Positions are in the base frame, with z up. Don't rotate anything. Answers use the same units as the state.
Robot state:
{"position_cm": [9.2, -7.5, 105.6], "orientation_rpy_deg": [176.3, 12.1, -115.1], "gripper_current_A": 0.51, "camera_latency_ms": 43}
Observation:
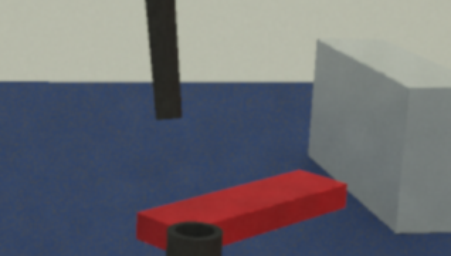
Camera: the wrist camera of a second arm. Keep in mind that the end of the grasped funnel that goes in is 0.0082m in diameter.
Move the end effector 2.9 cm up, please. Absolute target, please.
[9.2, -7.5, 108.5]
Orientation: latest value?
[176.3, 12.1, -115.1]
